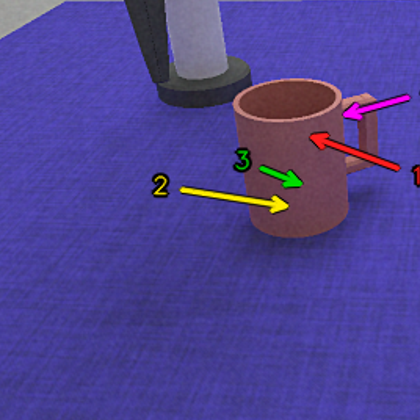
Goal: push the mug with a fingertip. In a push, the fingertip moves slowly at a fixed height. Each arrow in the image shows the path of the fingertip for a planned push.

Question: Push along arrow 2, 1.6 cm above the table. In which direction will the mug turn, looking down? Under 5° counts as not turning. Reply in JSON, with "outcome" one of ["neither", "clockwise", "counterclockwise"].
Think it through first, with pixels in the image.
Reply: The push goes from (182, 189) to (285, 206).
In the image, it goes mostly right.
The center of mass is at (303, 161). Projected to the push's height, it's at (305, 187).
The push's line passes below the center of mass.
Pushing right, below the center of mass, turns it counterclockwise.
Answer: {"outcome": "counterclockwise"}
